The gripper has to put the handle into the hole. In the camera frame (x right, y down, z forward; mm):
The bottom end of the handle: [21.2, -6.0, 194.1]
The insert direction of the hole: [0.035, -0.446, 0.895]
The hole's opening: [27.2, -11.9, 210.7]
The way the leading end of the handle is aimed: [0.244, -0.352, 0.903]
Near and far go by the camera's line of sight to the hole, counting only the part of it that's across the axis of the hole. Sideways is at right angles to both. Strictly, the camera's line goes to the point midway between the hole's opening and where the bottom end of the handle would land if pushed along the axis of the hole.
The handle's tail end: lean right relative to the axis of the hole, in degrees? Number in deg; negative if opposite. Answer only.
-11
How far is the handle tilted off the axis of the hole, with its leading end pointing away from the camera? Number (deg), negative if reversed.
8
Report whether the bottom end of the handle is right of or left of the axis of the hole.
left
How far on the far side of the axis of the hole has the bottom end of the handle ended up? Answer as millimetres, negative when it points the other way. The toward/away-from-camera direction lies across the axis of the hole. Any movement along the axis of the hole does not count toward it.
-3.2
